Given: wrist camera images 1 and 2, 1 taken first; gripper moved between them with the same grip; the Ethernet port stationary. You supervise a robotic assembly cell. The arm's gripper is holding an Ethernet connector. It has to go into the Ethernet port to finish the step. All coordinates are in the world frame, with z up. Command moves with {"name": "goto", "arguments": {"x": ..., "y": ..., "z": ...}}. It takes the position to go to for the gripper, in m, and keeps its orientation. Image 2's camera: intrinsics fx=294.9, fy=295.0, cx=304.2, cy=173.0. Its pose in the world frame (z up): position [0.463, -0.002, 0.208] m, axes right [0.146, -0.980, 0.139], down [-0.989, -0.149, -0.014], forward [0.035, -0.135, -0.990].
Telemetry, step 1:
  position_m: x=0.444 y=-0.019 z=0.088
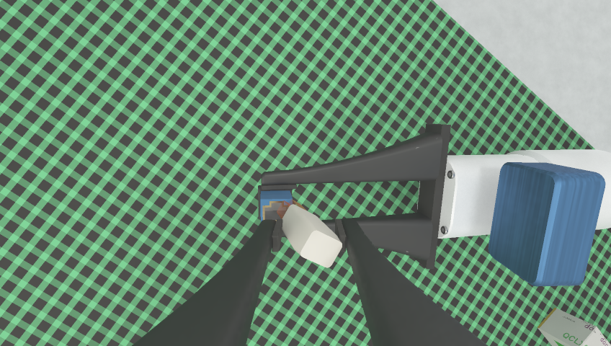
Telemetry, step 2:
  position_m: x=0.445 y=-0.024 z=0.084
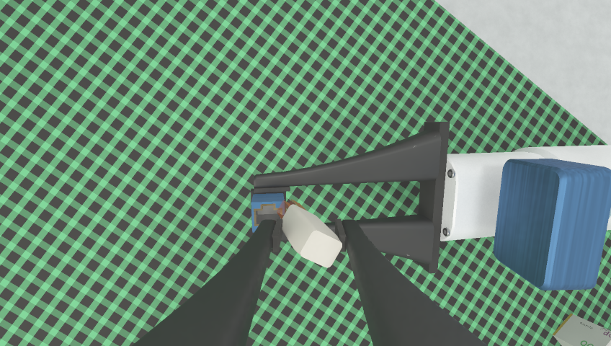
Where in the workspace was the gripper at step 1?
x=0.444 y=-0.019 z=0.088
